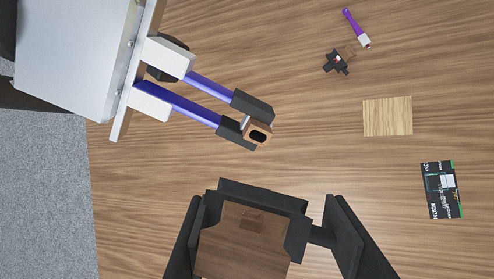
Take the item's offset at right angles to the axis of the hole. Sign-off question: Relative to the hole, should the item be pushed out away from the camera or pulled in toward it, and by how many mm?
Out away from the camera, 3.6 mm

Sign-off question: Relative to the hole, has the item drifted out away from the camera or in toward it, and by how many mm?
In toward the camera, 3.6 mm

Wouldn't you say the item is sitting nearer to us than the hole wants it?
Yes

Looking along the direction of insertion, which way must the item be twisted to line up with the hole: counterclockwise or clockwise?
clockwise

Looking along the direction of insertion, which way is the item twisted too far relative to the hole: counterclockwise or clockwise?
counterclockwise

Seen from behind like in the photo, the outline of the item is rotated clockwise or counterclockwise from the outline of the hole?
counterclockwise

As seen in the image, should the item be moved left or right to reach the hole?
Right

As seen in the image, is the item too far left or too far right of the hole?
Too far left

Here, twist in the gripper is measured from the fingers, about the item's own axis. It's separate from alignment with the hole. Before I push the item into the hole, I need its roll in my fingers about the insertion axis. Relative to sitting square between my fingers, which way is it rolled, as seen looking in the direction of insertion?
Clockwise

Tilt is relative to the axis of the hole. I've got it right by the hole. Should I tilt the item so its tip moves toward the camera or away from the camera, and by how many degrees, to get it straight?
Tip toward the camera, 22°

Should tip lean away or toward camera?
toward

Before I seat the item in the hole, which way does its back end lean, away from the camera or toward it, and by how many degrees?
Toward the camera, by 22 degrees.

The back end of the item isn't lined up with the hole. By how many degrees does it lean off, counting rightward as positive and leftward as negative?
-9°
